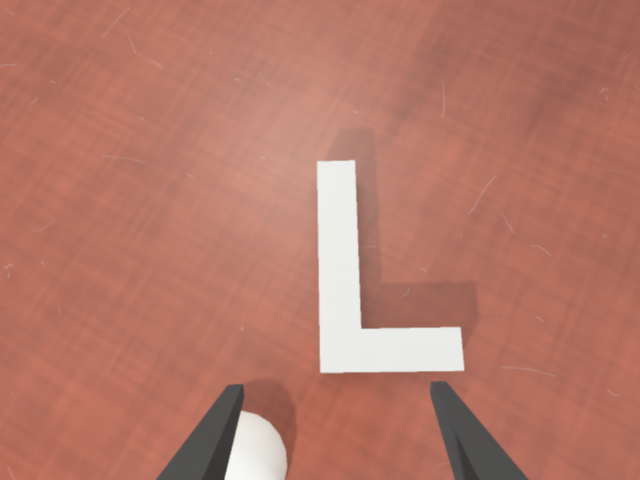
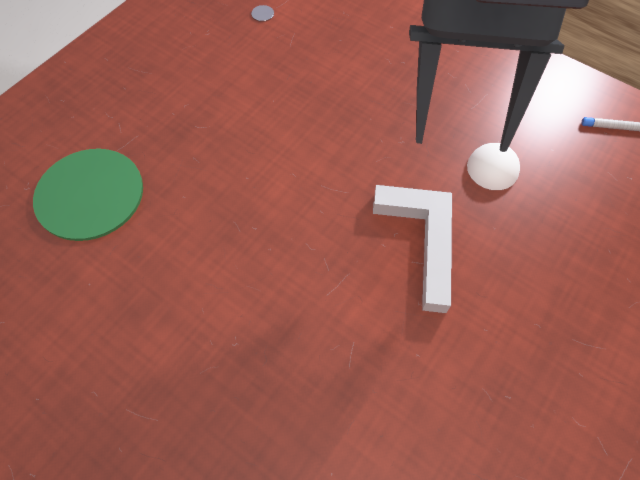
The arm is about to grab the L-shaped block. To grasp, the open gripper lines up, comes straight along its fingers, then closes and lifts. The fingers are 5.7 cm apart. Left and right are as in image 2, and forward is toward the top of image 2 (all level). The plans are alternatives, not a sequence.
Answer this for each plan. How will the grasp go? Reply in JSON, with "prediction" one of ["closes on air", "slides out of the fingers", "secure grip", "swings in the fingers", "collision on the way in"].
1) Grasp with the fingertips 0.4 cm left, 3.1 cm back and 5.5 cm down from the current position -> {"prediction": "closes on air"}
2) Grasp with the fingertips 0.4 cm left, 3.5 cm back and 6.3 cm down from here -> {"prediction": "secure grip"}
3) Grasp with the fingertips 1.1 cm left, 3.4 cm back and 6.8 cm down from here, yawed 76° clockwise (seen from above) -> {"prediction": "collision on the way in"}
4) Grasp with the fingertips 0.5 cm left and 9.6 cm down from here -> {"prediction": "collision on the way in"}
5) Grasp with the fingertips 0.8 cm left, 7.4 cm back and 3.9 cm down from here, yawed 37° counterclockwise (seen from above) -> {"prediction": "closes on air"}
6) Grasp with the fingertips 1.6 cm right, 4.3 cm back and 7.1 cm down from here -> {"prediction": "collision on the way in"}
